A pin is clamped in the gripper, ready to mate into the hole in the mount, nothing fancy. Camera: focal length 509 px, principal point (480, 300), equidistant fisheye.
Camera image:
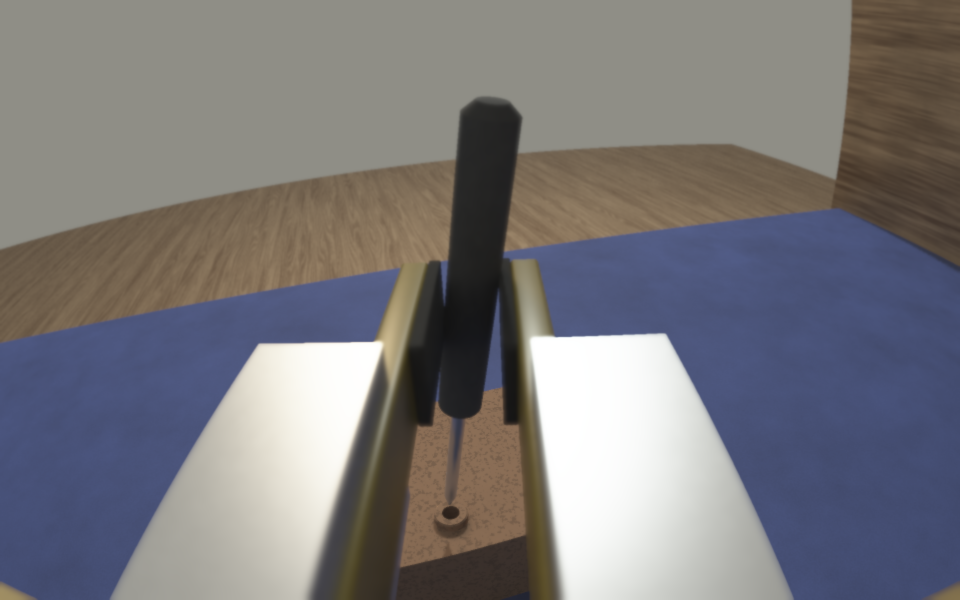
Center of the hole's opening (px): (450, 512)
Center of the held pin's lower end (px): (449, 504)
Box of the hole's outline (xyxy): [442, 506, 459, 519]
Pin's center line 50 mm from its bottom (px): (464, 364)
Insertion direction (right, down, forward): [0.04, 0.88, 0.46]
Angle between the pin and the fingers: 83°
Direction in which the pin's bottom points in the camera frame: [-0.10, 0.82, 0.57]
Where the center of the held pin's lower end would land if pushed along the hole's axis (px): (450, 514)
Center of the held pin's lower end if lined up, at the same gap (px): (449, 502)
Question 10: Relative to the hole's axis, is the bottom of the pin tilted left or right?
Left
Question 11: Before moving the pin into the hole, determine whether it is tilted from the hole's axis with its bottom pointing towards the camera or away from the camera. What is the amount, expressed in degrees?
Away, 8°
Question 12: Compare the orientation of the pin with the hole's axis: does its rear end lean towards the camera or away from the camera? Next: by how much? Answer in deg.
Towards, 8°
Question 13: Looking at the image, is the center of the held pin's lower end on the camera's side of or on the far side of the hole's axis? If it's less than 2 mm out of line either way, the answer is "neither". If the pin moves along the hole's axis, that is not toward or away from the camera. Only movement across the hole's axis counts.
neither
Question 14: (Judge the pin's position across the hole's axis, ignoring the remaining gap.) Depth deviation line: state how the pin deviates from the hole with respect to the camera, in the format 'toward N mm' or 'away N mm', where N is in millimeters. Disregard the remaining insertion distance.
toward 0.8 mm
